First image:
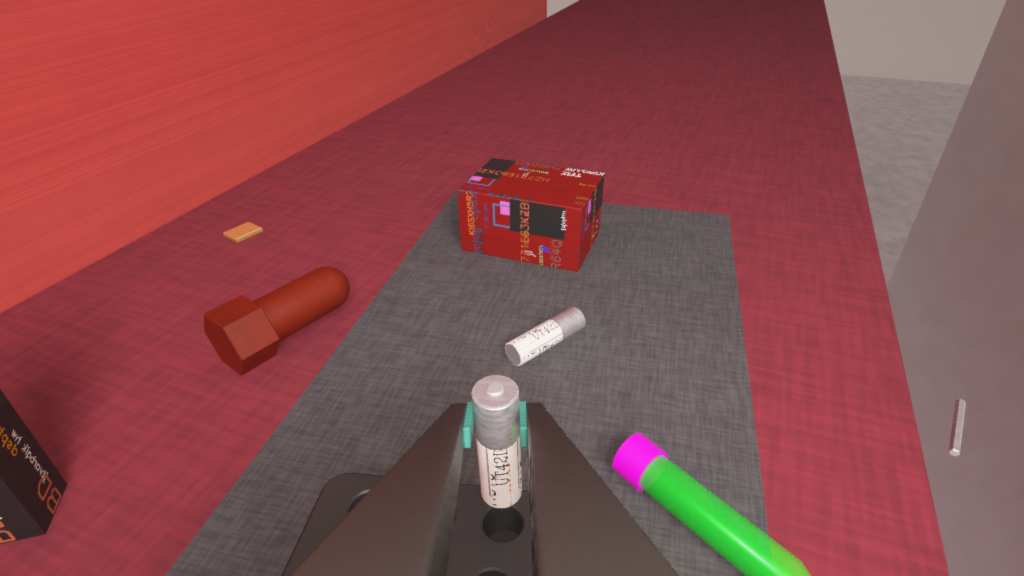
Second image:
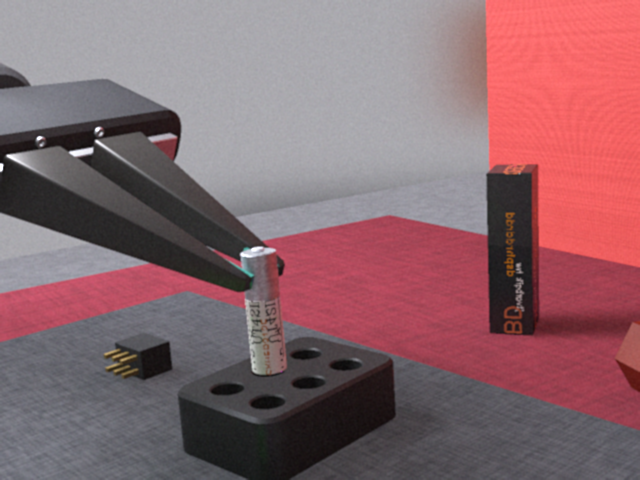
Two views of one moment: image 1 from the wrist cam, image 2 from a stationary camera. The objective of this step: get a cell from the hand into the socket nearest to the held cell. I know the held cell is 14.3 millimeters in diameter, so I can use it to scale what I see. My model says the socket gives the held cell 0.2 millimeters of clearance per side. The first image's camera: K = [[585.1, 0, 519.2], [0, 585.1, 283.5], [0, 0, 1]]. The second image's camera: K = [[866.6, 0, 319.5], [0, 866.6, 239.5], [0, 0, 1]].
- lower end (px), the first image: [501, 490]
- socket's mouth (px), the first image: [502, 521]
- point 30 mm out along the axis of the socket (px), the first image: [500, 468]
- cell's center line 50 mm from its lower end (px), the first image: [495, 391]
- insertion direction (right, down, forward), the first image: [0.01, 0.83, 0.56]
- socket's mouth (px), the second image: [267, 401]
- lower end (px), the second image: [269, 369]
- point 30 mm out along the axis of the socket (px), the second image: [262, 333]
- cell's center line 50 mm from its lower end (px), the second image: [258, 251]
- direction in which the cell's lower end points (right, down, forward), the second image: [0.08, 0.98, 0.20]
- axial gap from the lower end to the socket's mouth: 0.0148 m
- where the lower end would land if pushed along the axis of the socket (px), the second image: [272, 402]
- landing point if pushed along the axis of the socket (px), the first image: [502, 515]
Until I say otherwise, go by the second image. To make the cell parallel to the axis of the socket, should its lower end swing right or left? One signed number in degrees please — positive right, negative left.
-1
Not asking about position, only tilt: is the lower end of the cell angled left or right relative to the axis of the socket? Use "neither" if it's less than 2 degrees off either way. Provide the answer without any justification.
neither
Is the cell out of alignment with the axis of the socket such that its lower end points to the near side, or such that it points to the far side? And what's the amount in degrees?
near side, 2 degrees
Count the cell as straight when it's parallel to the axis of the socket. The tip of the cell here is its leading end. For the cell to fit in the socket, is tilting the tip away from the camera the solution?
Yes
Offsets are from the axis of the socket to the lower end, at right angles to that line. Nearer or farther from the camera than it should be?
nearer
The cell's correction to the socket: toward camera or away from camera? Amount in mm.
Away from camera, 1.4 mm.
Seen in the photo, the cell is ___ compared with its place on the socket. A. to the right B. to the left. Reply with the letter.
A
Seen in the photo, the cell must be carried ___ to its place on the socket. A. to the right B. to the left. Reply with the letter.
B
